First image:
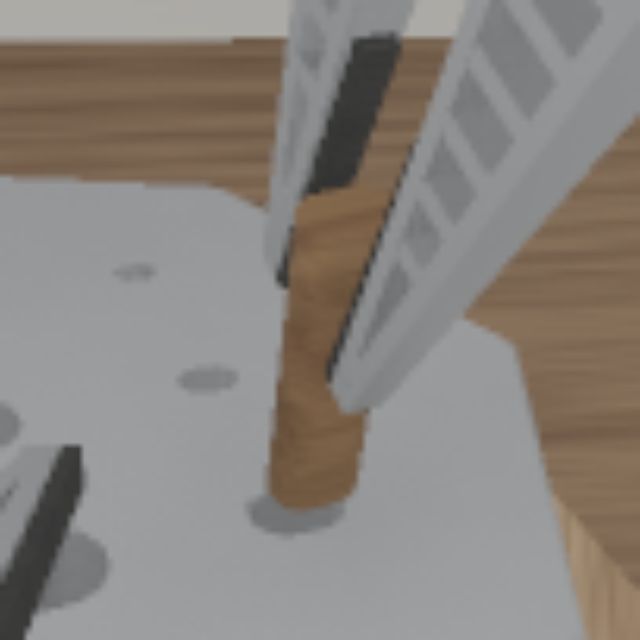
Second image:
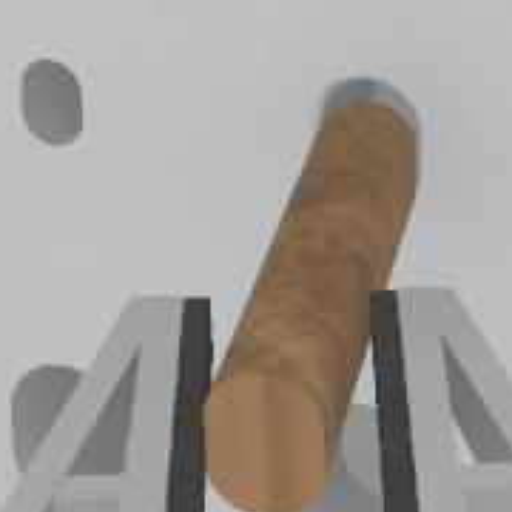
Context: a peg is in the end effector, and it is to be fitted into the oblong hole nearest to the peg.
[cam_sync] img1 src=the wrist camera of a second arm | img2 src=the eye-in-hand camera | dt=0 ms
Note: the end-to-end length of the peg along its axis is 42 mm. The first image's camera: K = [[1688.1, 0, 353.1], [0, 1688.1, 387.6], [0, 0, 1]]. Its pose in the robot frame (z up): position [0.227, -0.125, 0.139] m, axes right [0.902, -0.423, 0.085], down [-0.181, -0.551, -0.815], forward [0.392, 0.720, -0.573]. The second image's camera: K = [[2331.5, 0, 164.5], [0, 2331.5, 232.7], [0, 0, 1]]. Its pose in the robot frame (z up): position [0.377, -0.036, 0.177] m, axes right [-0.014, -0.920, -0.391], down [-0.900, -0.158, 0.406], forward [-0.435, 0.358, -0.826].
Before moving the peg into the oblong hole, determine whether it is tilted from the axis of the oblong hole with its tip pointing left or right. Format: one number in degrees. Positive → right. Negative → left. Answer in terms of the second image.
-9
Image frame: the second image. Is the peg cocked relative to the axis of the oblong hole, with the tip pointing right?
no
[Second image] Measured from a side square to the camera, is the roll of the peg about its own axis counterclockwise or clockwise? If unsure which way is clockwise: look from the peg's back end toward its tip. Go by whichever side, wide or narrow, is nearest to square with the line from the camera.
counterclockwise
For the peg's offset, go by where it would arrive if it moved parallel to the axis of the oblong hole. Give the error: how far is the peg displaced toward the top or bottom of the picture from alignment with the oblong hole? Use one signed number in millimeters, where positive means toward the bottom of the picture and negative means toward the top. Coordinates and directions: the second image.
-1.0 mm
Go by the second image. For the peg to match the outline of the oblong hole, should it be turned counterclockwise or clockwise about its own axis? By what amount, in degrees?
clockwise, 2°
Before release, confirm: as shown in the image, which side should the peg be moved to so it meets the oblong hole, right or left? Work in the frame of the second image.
Left
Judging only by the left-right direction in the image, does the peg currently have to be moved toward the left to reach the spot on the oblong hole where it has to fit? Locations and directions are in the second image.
Yes
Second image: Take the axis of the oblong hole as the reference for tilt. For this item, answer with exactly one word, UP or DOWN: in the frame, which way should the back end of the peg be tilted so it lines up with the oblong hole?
UP
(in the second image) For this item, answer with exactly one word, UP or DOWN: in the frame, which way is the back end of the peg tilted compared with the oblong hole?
DOWN
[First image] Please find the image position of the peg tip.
[312, 481]
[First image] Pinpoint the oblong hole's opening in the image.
[296, 507]
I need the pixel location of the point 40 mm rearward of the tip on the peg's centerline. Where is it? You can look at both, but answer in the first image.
[346, 225]
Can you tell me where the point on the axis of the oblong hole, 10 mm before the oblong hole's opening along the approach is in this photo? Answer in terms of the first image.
[301, 442]
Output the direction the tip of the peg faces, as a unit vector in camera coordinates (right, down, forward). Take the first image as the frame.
[-0.11, 0.70, 0.70]
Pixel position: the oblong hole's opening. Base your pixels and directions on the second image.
[366, 147]
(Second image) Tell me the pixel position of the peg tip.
[366, 163]
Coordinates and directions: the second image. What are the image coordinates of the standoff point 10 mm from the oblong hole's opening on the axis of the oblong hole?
[325, 194]
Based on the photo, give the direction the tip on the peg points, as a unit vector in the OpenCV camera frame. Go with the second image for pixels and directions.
[0.24, -0.47, 0.85]
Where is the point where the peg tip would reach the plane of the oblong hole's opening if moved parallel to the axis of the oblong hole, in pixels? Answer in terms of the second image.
[386, 140]
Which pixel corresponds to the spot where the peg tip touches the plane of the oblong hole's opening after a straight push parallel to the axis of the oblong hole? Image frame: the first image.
[308, 514]
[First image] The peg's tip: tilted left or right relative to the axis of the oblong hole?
left
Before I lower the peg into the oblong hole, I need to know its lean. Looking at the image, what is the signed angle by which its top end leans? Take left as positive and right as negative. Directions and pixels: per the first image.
-2°
